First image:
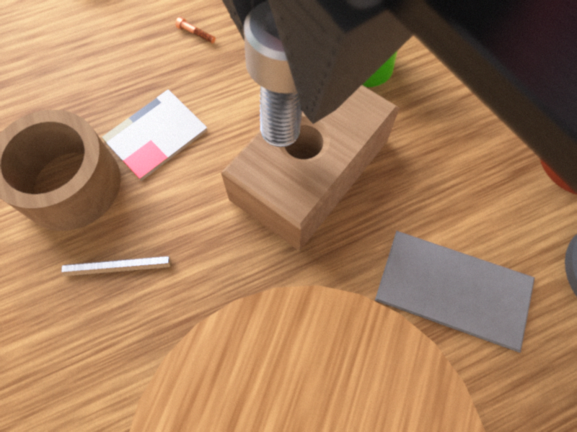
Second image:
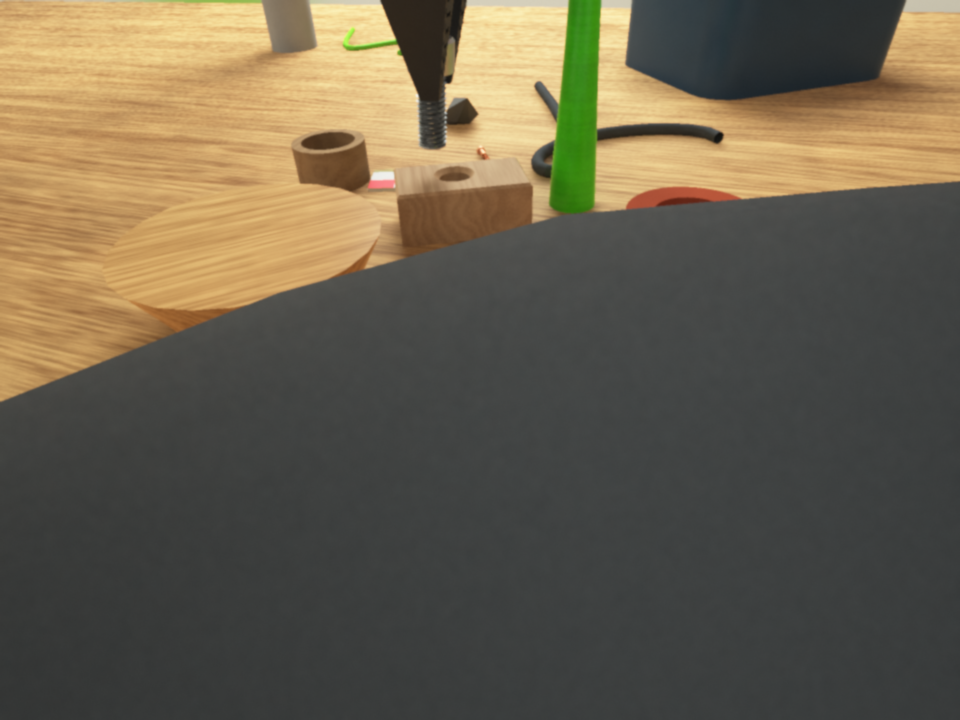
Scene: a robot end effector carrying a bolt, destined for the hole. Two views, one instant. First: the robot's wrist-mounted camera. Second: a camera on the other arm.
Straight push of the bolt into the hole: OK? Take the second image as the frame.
No. Tilt the bolt's upper end 3.7° left, pivoting on its tip. Move the bolt 8 mm right and 2 mm to the near side. Then slide it straight in.
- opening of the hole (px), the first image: (303, 138)
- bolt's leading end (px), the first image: (280, 131)
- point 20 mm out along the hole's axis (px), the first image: (305, 101)
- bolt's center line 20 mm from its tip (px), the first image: (282, 86)
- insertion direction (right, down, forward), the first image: [0.00, 0.36, 0.93]
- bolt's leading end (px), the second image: (432, 145)
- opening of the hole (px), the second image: (454, 173)
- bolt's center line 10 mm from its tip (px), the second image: (431, 120)
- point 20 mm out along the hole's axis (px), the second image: (451, 125)
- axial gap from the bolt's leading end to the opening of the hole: 12 mm
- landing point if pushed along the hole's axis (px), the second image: (434, 172)
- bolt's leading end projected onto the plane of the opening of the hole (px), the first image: (280, 150)
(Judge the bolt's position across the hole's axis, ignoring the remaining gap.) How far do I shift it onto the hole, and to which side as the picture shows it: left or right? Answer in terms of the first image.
7 mm to the right
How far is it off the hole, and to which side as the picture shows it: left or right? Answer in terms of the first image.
7 mm to the left
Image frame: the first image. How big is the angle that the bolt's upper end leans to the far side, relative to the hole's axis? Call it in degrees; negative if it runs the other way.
2.2
